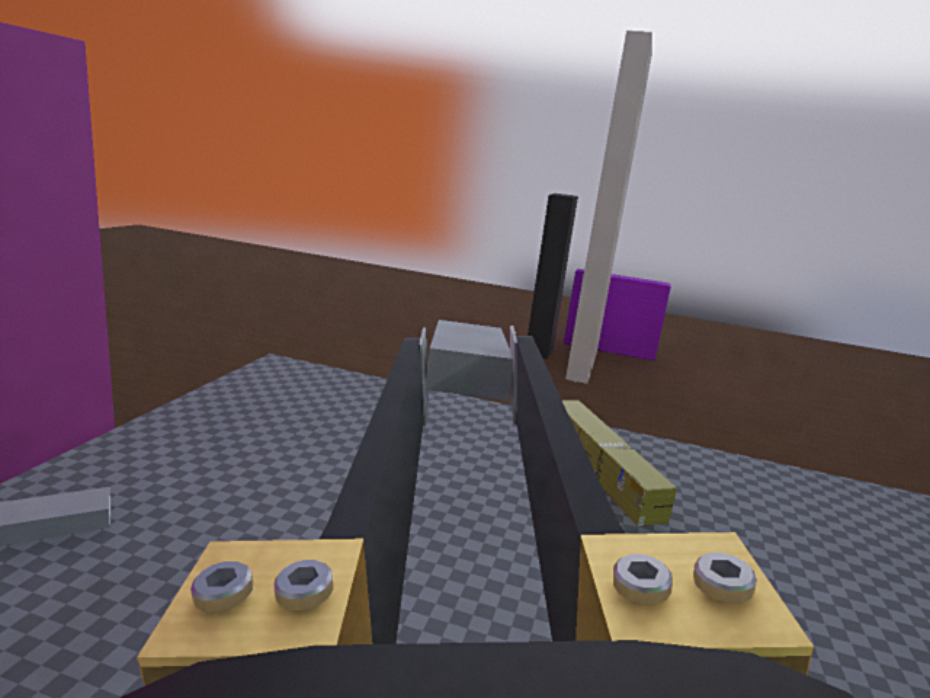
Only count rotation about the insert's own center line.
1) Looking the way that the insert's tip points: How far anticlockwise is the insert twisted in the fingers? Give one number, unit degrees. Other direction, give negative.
-9

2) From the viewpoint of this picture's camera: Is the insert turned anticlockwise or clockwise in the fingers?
clockwise

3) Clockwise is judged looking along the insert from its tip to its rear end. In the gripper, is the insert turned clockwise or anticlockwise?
anticlockwise

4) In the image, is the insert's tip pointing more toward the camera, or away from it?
away

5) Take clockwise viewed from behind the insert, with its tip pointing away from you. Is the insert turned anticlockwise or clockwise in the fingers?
clockwise
